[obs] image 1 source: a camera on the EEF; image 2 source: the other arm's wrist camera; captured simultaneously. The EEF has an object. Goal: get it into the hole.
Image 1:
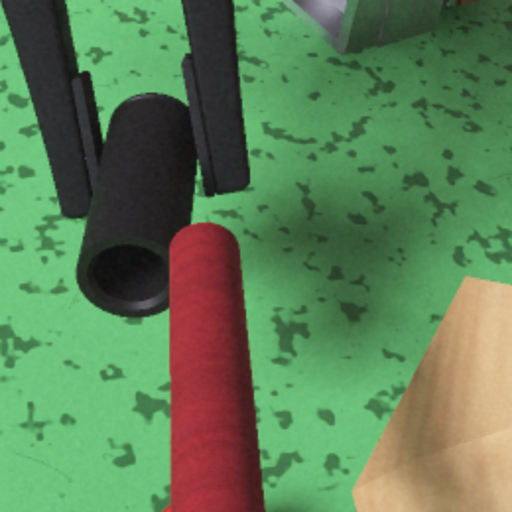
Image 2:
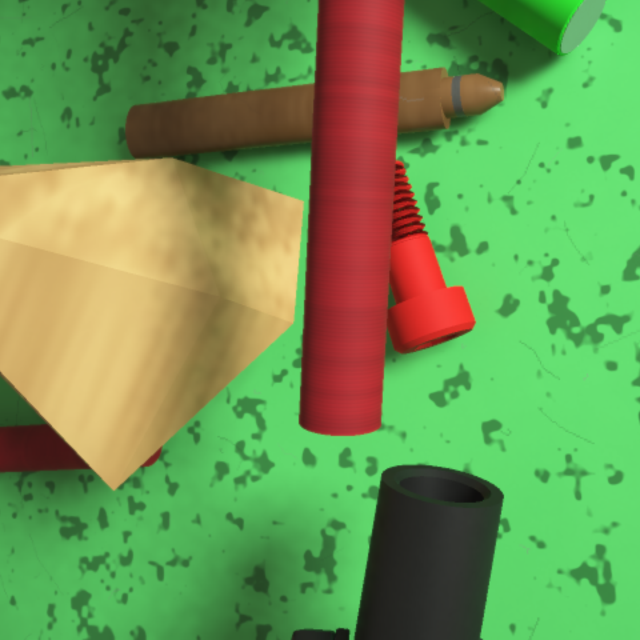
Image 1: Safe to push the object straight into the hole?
No. Tilt the object's back end 5° to the left and 6° away from the viewer, pivoting on its leading end. Shift the object 0.0101 m to the left and 0.0146 m away from the viewer. Then slide it straight in.
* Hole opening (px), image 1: (130, 277)
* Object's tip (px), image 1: (204, 251)
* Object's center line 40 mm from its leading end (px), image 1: (216, 481)
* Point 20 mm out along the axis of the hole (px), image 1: (113, 381)
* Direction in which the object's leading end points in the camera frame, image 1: [-0.05, -0.42, 0.90]
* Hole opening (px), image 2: (442, 484)
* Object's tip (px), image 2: (340, 423)
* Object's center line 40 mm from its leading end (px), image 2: (357, 81)
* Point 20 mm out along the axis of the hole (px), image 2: (467, 336)
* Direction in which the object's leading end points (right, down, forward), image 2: [-0.06, 1.00, 0.08]
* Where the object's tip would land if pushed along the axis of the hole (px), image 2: (328, 494)
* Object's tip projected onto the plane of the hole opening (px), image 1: (208, 211)

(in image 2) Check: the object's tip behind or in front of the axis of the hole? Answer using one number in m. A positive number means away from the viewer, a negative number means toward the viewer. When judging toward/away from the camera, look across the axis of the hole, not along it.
-0.0110

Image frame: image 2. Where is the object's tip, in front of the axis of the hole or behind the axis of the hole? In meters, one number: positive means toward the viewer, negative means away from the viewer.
0.0110
